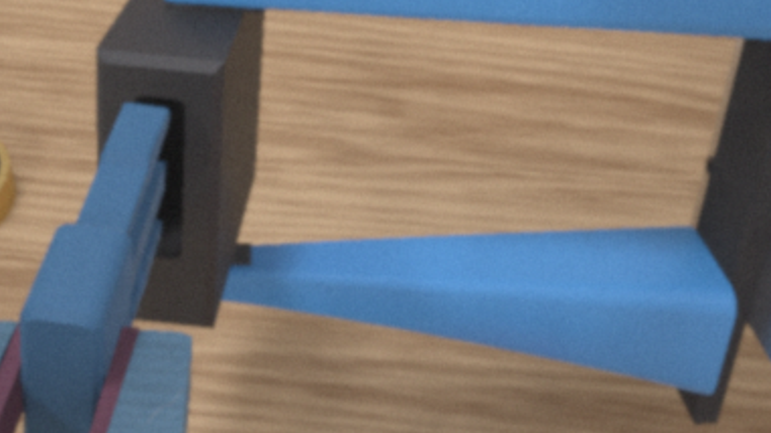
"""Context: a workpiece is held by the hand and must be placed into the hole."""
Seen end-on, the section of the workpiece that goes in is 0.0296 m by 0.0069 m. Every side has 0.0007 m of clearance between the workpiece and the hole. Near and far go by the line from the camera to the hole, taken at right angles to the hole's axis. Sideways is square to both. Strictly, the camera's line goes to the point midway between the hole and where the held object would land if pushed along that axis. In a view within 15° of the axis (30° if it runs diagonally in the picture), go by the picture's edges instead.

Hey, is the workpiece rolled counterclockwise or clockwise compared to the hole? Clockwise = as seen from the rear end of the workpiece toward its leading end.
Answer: clockwise

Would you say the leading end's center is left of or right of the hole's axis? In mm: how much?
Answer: left, 2.8 mm

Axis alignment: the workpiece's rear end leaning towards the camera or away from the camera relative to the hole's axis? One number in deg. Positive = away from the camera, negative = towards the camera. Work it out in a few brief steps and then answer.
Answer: If it were straight, the workpiece would be seen about 37° from end-on
It's seen about 46° from end-on
Its rear end leans 46 - 37 = 9° away from the camera, so its leading end points towards the camera
=> 9

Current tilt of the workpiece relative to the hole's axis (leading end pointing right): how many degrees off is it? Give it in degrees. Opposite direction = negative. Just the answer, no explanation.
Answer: -4

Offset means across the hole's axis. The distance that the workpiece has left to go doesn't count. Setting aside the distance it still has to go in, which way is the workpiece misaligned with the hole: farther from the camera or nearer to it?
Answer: Nearer

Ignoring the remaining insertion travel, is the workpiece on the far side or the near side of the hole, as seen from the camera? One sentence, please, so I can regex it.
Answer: It is on the near side.

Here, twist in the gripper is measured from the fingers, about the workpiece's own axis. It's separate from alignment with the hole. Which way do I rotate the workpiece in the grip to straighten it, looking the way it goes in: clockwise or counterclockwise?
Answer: counterclockwise

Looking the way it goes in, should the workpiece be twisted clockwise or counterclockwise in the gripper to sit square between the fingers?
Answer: It should be twisted counterclockwise in the gripper.

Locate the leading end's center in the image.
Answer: (143, 170)

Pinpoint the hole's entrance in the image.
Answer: (158, 180)

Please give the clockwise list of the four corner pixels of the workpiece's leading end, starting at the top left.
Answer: (123, 102), (169, 109), (161, 233), (119, 227)

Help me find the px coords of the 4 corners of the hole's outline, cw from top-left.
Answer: (133, 94), (185, 100), (181, 260), (133, 254)

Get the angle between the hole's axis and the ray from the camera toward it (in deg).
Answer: 38°

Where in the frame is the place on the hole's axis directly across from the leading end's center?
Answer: (152, 195)

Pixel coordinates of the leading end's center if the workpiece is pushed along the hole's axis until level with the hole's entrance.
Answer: (150, 155)
